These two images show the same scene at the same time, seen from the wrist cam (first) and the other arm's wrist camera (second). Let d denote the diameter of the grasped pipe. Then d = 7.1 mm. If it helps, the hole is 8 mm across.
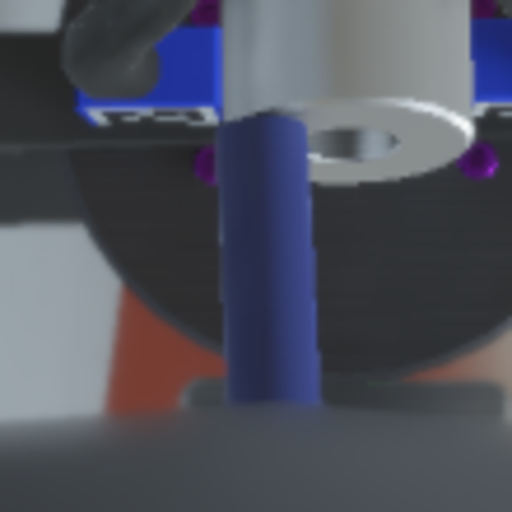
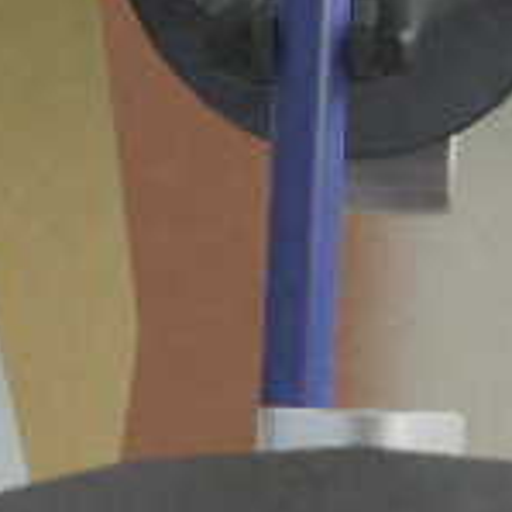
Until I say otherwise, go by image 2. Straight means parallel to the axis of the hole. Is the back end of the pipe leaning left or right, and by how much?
Right, 2°
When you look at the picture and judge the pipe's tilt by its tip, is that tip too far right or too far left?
The tip is too far left.
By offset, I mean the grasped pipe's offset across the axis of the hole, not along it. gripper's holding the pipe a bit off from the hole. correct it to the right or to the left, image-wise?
to the right
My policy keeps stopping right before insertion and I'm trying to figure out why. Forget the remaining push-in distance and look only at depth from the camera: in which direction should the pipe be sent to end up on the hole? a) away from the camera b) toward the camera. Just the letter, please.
b
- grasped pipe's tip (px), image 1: x=261, y=130
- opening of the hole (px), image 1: x=347, y=145
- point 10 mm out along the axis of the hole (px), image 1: x=350, y=267
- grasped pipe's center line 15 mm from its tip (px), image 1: x=269, y=319
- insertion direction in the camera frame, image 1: [-0.01, -0.99, 0.14]
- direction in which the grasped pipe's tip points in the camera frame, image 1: [-0.04, -0.99, 0.12]
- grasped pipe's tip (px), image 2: x=294, y=406
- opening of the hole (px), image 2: x=361, y=411
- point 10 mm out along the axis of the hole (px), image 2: x=363, y=307
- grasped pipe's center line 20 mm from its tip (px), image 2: x=304, y=203
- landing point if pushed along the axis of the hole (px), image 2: x=294, y=409
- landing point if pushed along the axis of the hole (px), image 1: x=261, y=126
